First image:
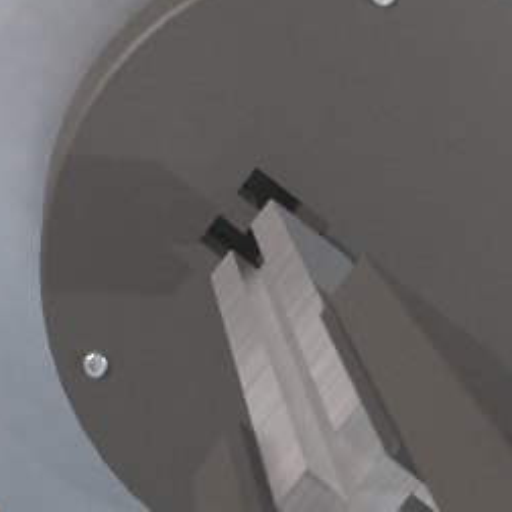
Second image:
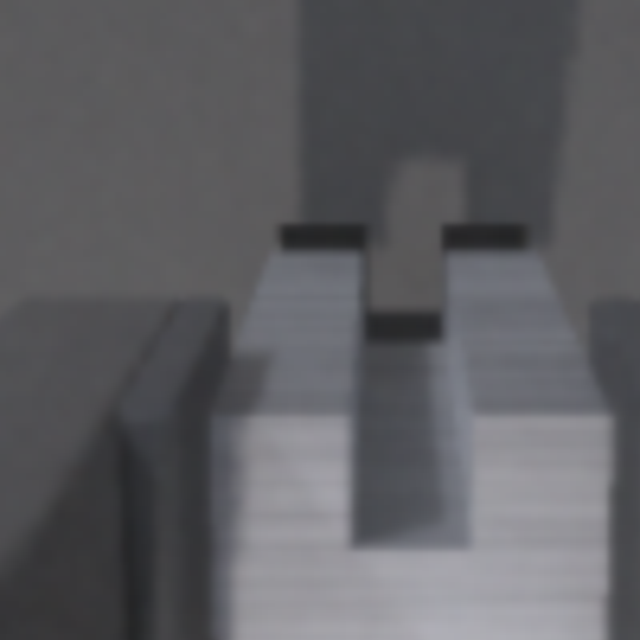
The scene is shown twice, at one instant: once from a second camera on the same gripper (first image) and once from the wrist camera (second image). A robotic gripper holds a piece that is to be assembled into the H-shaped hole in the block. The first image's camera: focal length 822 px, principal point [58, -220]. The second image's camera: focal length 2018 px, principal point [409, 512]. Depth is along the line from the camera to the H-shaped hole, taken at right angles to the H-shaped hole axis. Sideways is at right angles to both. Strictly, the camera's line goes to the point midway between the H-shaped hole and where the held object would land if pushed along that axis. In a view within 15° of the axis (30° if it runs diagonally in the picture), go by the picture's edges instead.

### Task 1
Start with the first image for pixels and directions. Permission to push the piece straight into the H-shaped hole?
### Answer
Yes. It's lined up and straight, so push it straight in.
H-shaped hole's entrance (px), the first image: [264, 232]
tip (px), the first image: [280, 267]
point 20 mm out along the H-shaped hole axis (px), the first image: [294, 299]
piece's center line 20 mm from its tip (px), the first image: [314, 347]
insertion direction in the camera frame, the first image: [0.01, 0.01, 1.00]
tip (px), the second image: [404, 382]
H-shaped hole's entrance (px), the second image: [404, 347]
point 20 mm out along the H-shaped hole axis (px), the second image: [404, 413]
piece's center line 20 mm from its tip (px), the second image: [406, 460]
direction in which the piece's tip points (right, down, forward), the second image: [-0.01, -0.28, 0.96]
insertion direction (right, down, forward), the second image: [0.00, -0.28, 0.96]
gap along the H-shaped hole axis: 11.2 mm
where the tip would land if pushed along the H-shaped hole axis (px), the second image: [404, 347]
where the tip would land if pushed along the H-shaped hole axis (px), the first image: [264, 232]
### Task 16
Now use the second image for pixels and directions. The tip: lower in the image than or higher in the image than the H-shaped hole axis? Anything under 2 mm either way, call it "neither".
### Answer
neither
